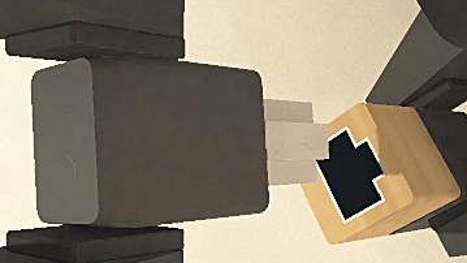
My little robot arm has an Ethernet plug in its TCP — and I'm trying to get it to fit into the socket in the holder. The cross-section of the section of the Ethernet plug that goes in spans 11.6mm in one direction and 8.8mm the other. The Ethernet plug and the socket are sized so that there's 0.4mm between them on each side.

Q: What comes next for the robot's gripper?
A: Turn the Ethernet plug 26° anticlockwise, as seen from its back end. Shift the Ethernet plug 4.8 mm toward the bottom of the picture and 1.7 mm nearer to the camera. Then guide it straight in.
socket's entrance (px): [345, 175]
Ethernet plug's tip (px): [296, 144]
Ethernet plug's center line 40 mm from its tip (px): [83, 143]
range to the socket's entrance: 11.0 cm
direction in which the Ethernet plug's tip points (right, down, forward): [0.71, -0.01, 0.70]
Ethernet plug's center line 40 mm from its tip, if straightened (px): [76, 142]
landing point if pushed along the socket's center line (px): [335, 144]
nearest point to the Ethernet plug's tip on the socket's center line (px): [306, 176]
